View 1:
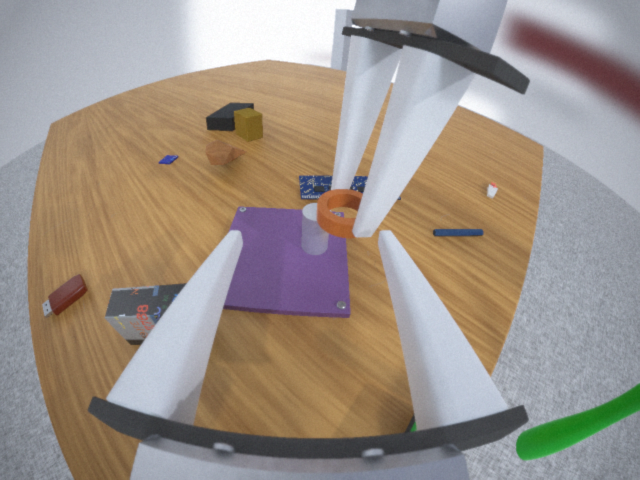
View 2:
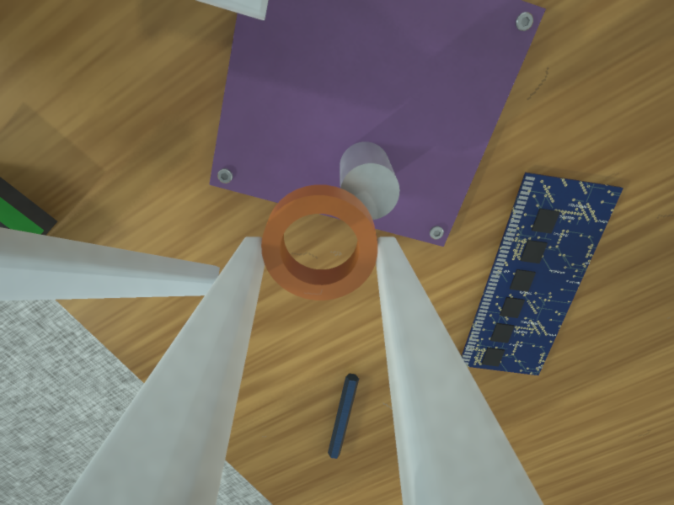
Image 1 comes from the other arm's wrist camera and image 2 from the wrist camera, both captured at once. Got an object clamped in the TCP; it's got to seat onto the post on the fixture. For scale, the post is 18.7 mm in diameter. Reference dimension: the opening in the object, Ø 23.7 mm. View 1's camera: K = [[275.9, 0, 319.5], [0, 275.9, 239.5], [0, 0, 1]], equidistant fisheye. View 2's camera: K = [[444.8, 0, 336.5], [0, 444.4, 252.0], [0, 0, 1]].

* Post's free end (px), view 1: [316, 211]
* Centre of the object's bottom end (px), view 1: [344, 218]
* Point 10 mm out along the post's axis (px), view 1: [317, 198]
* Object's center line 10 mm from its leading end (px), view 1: [347, 205]
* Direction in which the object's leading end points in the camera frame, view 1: [-0.06, 0.72, 0.69]
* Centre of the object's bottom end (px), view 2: [320, 236]
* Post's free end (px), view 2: [369, 192]
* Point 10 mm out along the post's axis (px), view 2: [372, 203]
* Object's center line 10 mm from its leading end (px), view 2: [319, 250]
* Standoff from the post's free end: 4.6 mm
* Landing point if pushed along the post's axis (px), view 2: [321, 231]
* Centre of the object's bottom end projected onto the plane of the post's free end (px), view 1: [344, 224]
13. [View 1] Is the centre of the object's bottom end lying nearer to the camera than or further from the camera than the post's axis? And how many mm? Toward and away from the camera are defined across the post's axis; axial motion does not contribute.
9.9 mm nearer
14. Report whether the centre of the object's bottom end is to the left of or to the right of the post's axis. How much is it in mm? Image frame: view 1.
17.9 mm right
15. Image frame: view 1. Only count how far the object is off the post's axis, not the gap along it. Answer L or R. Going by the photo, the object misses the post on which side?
R
